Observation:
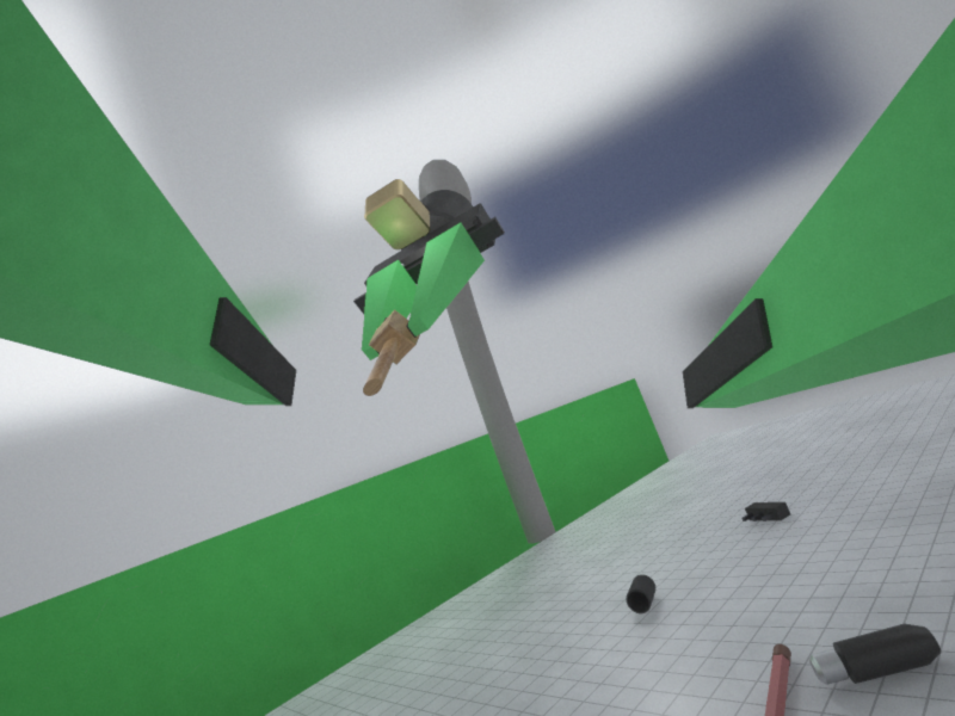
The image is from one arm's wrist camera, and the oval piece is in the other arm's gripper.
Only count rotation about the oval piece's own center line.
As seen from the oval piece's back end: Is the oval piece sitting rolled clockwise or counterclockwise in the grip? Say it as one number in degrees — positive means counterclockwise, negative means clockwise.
-18
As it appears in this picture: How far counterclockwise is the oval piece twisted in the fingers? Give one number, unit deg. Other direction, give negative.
+18
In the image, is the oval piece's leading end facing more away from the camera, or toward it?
toward
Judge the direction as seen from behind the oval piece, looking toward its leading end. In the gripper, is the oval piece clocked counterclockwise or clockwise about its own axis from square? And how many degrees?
clockwise, 18 degrees
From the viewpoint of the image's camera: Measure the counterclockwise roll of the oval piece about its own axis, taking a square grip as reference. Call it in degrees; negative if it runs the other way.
+18
